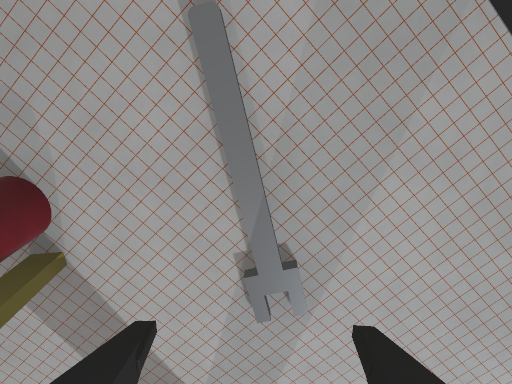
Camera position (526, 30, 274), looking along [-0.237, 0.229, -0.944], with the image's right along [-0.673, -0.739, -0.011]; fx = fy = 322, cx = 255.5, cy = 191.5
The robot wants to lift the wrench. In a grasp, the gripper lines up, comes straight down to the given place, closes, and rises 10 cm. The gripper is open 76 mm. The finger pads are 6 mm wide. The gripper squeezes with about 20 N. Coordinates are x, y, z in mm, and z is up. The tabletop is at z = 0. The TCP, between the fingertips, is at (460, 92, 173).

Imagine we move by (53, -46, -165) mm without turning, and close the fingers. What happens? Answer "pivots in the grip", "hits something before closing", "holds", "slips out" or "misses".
pivots in the grip
